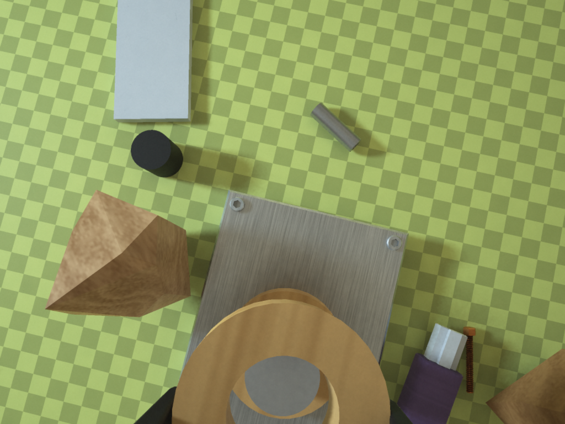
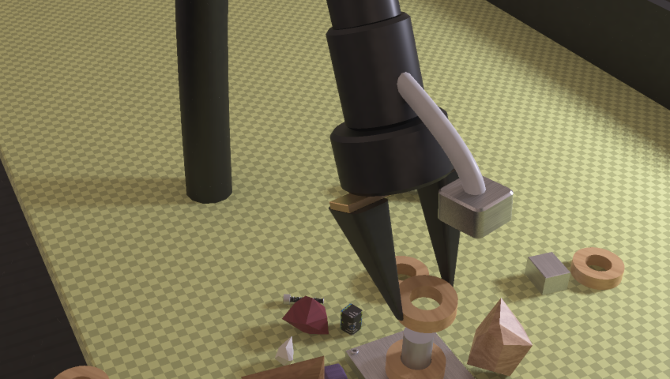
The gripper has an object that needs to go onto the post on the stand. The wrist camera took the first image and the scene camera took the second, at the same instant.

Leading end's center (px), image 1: (279, 396)
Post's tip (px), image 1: (282, 377)
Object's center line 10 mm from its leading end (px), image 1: (282, 410)
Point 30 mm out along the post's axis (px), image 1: (279, 416)
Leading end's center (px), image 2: (425, 309)
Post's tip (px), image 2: (418, 333)
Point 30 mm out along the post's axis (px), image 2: (421, 304)
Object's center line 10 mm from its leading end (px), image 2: (425, 300)
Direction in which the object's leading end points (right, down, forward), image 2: [0.01, 0.76, 0.65]
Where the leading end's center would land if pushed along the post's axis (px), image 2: (422, 335)
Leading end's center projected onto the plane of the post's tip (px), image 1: (282, 365)
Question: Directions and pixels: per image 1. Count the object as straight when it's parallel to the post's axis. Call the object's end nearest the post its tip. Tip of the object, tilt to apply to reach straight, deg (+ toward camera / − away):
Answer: 3.8°
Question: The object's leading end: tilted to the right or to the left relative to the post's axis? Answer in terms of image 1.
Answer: Left
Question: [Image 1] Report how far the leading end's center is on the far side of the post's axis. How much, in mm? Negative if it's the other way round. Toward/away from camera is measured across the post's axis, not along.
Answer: -3.6
